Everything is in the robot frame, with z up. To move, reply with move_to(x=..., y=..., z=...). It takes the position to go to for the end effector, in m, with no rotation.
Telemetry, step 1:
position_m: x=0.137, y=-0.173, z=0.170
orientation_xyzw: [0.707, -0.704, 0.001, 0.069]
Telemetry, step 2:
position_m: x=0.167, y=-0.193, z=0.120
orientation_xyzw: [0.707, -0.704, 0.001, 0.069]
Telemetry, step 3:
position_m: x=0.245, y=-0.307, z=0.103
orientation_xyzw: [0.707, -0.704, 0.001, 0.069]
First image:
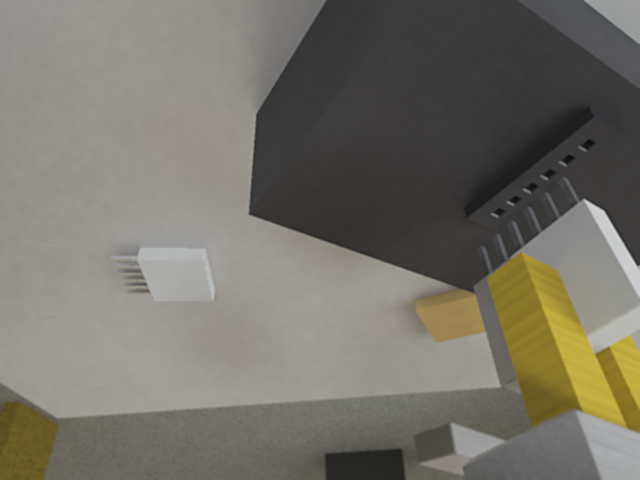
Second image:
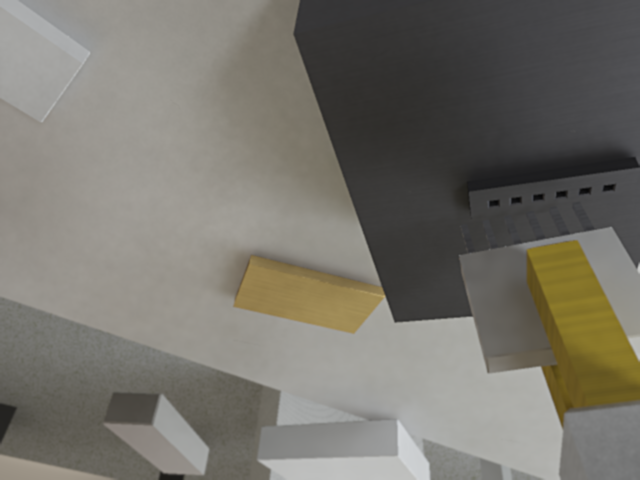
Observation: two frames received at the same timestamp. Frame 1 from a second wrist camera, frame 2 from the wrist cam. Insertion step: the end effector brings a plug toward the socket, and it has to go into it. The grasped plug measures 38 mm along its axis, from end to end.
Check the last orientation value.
[0.707, -0.704, 0.001, 0.069]

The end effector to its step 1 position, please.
move_to(x=0.137, y=-0.173, z=0.170)

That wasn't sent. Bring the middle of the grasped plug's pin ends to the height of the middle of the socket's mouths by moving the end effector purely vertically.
move_to(x=0.245, y=-0.307, z=0.098)

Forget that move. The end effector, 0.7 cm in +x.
move_to(x=0.252, y=-0.307, z=0.103)
